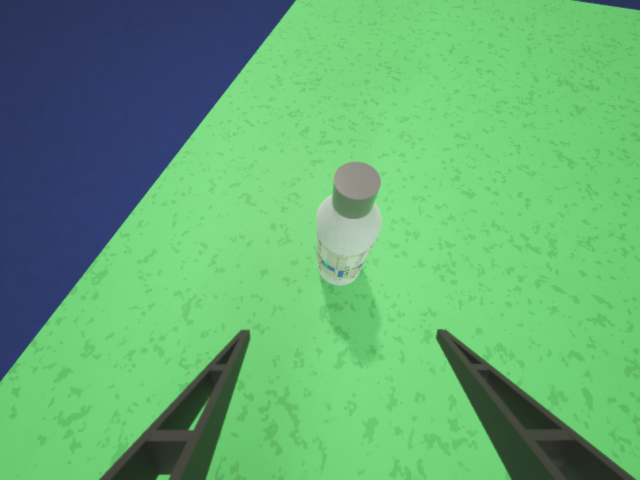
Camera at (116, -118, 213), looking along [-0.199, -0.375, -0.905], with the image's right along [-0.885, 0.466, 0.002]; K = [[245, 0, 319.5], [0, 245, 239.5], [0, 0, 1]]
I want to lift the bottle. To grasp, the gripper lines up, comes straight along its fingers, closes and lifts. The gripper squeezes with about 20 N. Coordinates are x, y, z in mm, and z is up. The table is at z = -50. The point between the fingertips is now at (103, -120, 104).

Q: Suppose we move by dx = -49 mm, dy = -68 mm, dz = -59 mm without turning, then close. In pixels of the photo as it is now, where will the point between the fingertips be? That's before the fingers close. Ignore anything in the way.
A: (347, 226)

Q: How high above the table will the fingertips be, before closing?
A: 94 mm

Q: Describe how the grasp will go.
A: It's held firmly, and lifts cleanly.
